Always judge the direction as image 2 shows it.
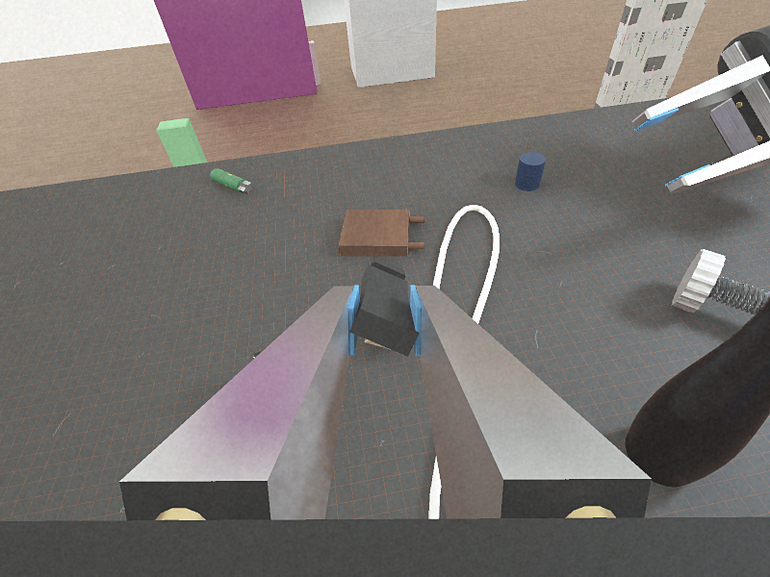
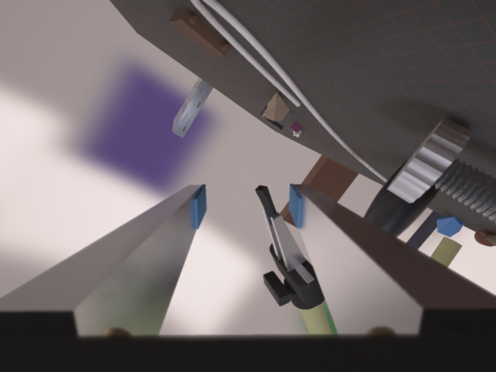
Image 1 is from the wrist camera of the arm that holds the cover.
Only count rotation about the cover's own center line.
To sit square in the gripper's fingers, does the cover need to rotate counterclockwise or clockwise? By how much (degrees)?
25° clockwise
